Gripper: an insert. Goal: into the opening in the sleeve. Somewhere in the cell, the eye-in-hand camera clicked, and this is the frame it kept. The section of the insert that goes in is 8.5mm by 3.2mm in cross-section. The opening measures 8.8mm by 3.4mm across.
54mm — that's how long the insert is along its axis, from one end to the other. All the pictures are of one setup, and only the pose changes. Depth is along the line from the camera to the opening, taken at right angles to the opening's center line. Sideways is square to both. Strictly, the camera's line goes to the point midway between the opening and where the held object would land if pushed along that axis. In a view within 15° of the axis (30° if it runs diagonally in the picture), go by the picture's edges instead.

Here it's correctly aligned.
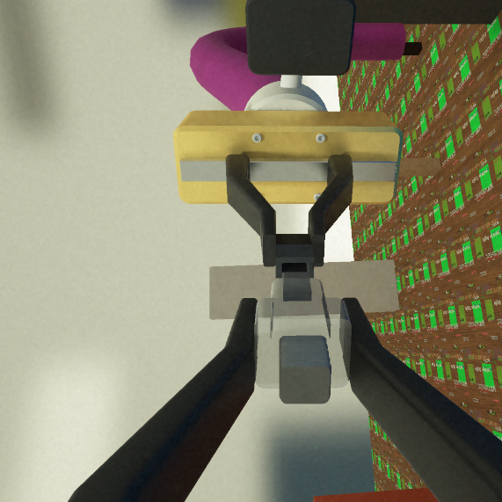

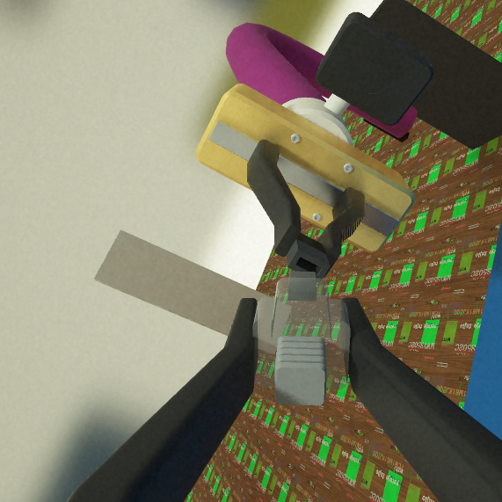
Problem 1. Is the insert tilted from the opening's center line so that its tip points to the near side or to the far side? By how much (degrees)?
near side, 2°
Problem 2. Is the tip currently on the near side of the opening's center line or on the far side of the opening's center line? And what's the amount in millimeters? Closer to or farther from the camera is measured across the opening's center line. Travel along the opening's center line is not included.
near side, 2.4 mm
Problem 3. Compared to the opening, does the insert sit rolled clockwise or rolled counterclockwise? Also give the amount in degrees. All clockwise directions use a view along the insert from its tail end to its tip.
counterclockwise, 29°
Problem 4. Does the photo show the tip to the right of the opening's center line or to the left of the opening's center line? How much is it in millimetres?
left, 2.8 mm
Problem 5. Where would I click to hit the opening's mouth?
(308,266)
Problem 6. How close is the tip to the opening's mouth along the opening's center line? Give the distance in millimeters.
12.3 mm

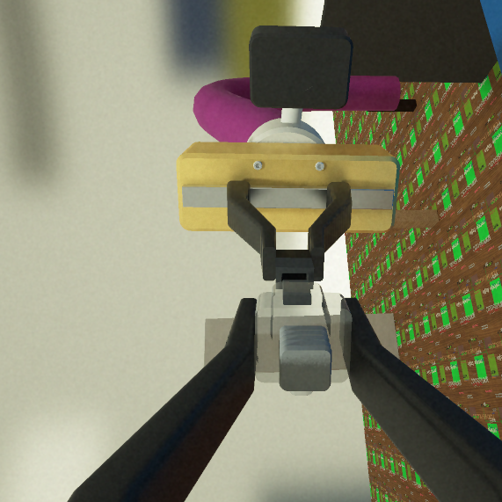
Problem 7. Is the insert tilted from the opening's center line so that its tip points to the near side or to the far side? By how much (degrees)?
0°
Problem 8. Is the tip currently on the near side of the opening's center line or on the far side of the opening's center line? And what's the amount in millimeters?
0.0 mm
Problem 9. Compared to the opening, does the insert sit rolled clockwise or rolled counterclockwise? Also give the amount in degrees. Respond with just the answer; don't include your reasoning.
0°
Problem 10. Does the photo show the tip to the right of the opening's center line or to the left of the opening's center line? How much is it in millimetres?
0.0 mm
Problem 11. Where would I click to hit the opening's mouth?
(294,278)
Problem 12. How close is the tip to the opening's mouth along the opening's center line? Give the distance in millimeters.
6.1 mm

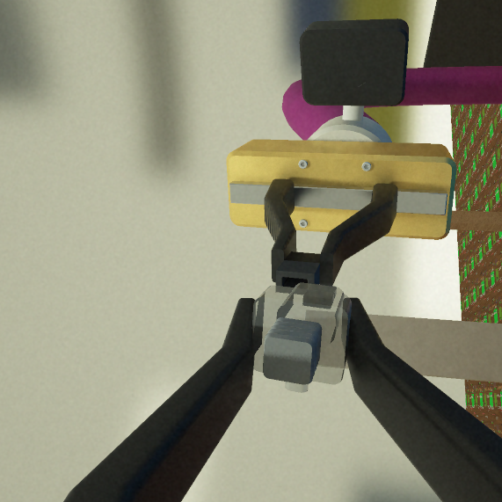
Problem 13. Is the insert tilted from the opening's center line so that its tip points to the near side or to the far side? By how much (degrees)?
far side, 4°
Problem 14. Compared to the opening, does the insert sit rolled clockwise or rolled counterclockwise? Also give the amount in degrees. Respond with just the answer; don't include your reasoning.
clockwise, 2°
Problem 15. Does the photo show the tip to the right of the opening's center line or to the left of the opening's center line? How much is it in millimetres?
right, 9.4 mm
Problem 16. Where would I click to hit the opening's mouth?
(294,283)
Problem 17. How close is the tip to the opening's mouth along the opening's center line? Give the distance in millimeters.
1.0 mm

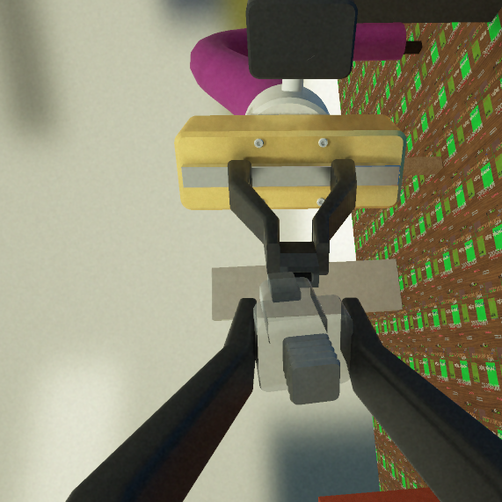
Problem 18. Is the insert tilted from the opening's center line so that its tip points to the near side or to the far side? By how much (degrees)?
0°
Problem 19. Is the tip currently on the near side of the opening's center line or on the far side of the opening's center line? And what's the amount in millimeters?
near side, 2.5 mm
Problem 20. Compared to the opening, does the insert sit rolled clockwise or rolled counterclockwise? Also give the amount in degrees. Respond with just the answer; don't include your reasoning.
counterclockwise, 1°
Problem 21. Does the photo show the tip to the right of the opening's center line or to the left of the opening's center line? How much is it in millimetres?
left, 6.4 mm
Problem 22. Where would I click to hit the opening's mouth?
(299,277)
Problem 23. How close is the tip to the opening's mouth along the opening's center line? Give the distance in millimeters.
4.0 mm

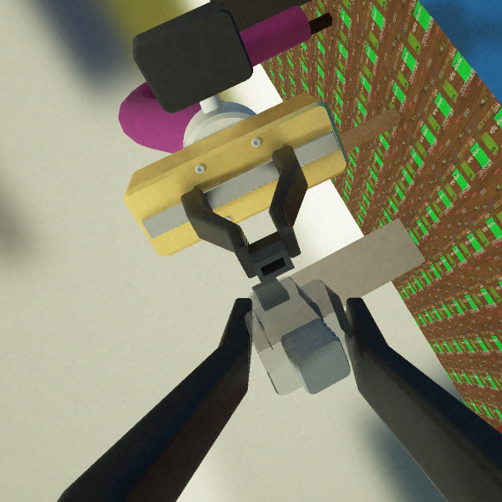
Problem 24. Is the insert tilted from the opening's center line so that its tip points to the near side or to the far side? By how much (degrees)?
far side, 1°
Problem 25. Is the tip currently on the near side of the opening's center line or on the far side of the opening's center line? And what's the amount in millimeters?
far side, 0.5 mm
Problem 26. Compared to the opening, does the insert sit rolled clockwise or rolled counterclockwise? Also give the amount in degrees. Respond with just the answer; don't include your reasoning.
clockwise, 4°
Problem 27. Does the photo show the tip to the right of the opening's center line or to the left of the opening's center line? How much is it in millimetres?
left, 4.8 mm
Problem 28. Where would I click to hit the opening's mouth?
(273,266)
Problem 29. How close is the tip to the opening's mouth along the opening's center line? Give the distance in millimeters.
12.3 mm

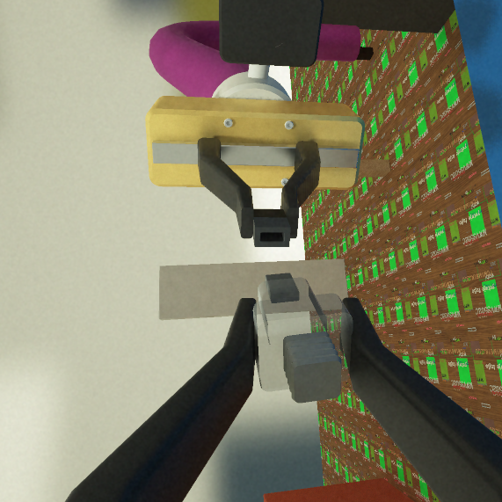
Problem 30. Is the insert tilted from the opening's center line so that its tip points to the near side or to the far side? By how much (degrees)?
0°
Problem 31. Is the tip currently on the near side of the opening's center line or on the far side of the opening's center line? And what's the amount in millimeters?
far side, 6.1 mm
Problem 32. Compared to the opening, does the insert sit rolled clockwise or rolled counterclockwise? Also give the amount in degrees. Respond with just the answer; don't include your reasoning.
counterclockwise, 4°
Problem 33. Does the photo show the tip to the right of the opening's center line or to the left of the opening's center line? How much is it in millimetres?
left, 1.6 mm
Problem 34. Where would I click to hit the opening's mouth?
(272,237)
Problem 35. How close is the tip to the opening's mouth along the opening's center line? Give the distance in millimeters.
22.0 mm

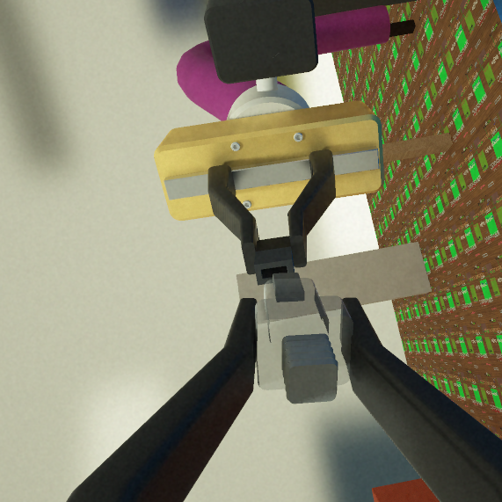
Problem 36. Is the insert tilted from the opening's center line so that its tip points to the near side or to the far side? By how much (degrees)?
0°
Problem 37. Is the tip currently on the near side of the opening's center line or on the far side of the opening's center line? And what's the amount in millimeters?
near side, 1.4 mm
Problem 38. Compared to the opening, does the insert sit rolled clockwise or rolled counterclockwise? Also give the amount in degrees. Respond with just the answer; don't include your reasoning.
clockwise, 9°
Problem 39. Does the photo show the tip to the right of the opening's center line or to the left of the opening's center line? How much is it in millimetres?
right, 3.6 mm
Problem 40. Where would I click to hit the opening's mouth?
(274,272)
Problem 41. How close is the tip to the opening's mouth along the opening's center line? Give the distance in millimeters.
6.9 mm
